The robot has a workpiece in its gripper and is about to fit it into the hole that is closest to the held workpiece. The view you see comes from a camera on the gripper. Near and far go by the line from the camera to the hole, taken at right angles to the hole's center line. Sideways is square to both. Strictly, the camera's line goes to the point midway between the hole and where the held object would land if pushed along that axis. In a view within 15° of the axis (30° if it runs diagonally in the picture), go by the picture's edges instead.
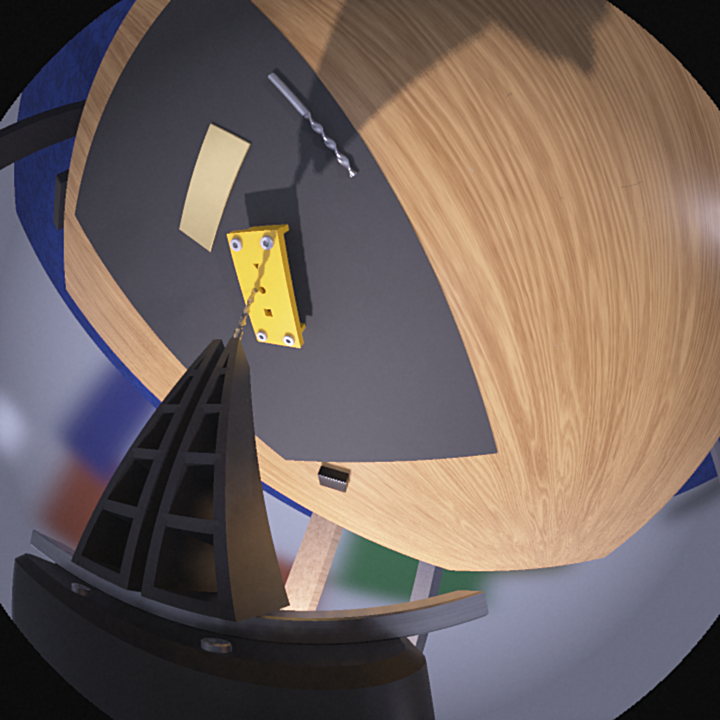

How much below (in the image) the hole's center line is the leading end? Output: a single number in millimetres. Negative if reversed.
-2.5
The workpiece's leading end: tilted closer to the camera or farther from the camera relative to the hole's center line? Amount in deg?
17° farther
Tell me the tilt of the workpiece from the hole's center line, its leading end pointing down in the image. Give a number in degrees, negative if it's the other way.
-13
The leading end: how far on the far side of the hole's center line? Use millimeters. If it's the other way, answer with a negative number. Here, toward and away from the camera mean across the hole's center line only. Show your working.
Leading end at (255, 289), hole at (262, 290)
Gap along the axis ≈ 0.6 mm
Pushed straight in, it lands at (256, 289)
Its miss has a component of 3.6 px farther from the camera
Scale that way ≈ 1.38 px/mm
Offset = 3.6 / 1.38 = 2.6 mm
So: +2.6
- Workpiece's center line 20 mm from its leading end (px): (246, 311)
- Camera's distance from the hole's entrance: 14.1 cm
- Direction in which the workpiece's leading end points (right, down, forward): [-0.11, -0.70, 0.71]
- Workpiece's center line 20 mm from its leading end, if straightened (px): (232, 311)
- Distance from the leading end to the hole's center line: 3.6 mm
